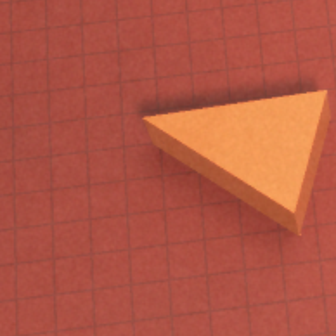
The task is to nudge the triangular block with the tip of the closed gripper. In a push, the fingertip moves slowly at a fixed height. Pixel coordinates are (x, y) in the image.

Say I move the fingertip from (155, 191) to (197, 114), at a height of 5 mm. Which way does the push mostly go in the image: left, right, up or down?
up

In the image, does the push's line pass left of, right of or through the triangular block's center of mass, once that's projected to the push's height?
Left of it

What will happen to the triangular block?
It slides, and turns clockwise by about 40° (seen from above).
